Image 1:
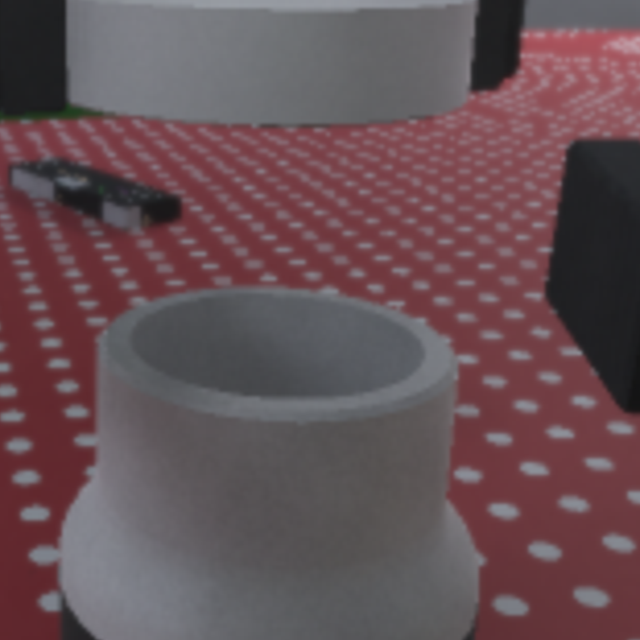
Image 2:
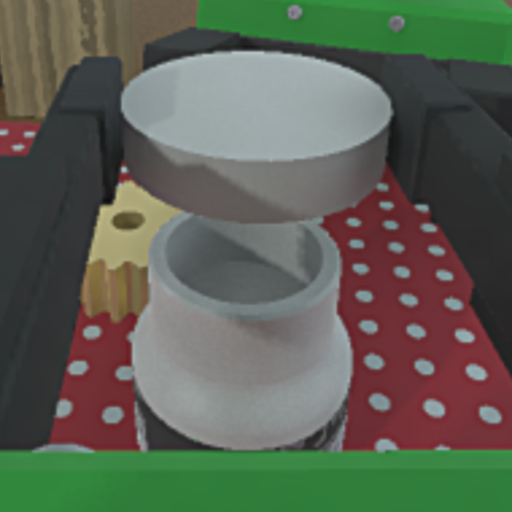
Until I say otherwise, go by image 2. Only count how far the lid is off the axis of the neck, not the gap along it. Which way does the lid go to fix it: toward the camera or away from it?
Away from the camera, 7.3 mm.
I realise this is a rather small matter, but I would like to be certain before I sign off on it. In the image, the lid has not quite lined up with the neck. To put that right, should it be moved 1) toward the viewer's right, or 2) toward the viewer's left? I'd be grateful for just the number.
2
